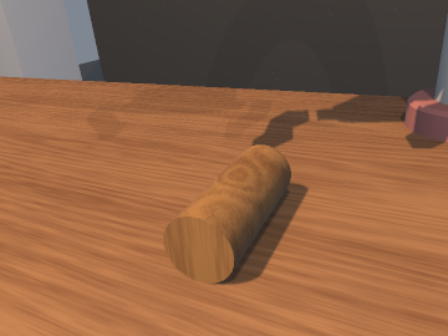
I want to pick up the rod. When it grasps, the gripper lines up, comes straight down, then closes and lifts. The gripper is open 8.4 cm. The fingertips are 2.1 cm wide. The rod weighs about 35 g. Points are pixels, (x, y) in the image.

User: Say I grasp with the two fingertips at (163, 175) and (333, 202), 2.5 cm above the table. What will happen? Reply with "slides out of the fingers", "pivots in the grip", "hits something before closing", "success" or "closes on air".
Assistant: slides out of the fingers
